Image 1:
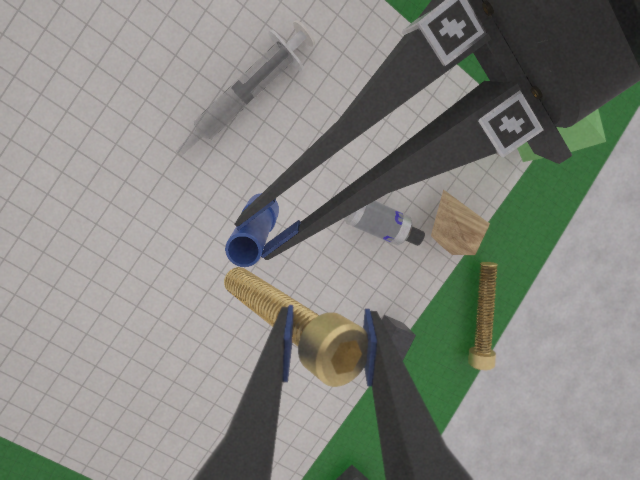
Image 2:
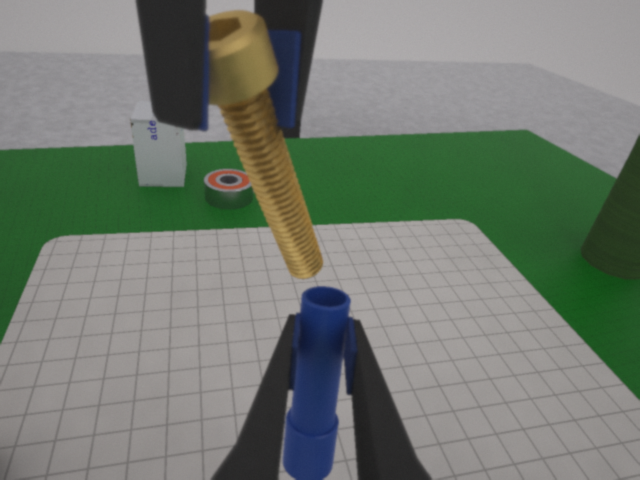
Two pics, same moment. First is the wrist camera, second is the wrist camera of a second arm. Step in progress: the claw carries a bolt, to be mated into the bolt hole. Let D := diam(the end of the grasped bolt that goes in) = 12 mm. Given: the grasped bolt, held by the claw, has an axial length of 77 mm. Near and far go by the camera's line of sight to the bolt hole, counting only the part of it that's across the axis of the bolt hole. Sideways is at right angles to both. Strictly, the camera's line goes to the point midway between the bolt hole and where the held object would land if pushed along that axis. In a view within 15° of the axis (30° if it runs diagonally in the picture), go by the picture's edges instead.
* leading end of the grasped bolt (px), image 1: (236, 280)
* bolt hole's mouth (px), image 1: (243, 250)
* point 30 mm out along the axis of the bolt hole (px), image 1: (229, 279)
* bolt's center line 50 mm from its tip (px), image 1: (297, 322)
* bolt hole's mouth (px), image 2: (326, 296)
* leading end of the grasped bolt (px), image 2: (306, 265)
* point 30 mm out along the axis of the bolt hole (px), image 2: (336, 203)
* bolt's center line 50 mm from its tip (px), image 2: (259, 140)
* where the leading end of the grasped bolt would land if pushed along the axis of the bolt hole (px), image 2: (304, 282)
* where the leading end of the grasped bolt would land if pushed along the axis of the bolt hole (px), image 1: (239, 274)
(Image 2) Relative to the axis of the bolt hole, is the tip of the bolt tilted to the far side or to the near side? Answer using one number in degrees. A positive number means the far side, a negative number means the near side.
30
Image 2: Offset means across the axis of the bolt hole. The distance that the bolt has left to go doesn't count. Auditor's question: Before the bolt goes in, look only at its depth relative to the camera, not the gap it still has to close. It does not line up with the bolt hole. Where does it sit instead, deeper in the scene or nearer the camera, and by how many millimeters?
Deeper in the scene, 8 mm
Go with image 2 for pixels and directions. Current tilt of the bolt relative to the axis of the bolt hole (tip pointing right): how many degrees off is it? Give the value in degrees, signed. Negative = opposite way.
15
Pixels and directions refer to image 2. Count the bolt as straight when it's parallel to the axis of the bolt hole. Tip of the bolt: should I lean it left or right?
Left.
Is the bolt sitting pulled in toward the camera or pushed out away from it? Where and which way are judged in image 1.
Pushed out away from the camera, 11 mm.
